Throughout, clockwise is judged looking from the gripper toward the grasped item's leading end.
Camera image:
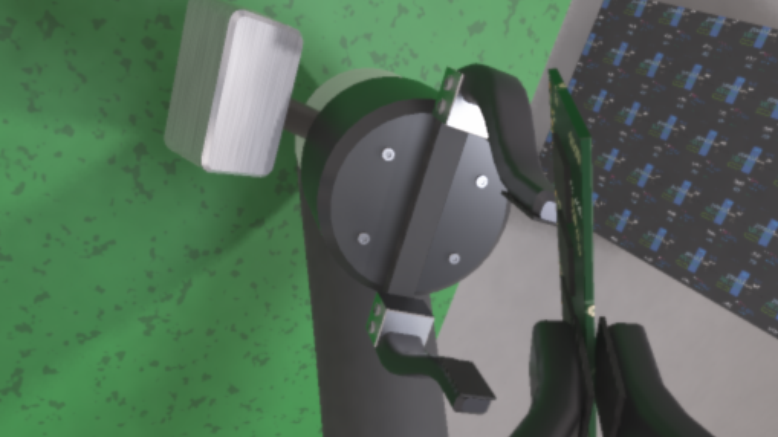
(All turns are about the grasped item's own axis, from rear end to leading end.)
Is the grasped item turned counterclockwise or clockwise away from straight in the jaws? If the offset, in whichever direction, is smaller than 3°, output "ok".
counterclockwise
